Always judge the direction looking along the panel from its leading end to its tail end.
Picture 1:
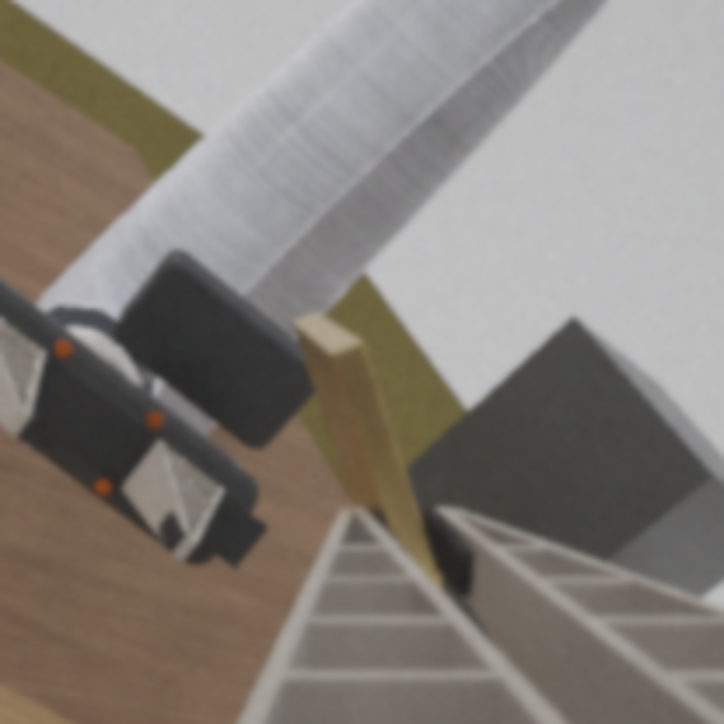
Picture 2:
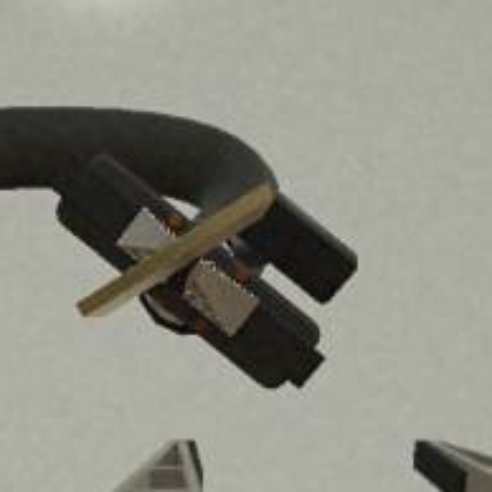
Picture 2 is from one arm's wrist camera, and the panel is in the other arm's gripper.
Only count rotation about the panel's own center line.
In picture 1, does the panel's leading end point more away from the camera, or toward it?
Away
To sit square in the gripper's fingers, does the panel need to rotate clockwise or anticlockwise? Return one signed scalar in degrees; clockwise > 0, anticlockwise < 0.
-20
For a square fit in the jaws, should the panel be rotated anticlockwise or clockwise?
Anticlockwise
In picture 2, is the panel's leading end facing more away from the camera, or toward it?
Toward
